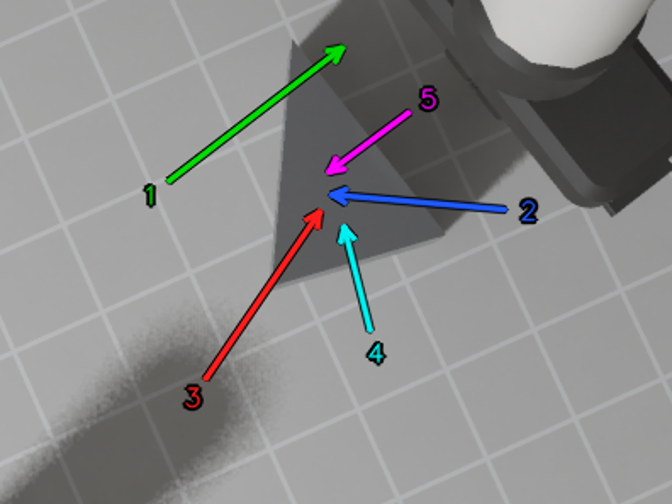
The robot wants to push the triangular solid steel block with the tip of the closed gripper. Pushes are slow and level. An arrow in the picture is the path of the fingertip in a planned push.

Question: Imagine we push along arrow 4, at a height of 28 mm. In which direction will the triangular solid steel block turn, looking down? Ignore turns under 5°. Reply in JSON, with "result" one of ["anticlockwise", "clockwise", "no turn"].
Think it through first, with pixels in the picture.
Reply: The push goes from (370, 330) to (344, 227).
In the picture, it goes mostly up.
The center of mass is at (333, 191).
The push's line passes through the center of mass.
Pushing up, through the center of mass, slides it with almost no turn.
Answer: {"result": "no turn"}
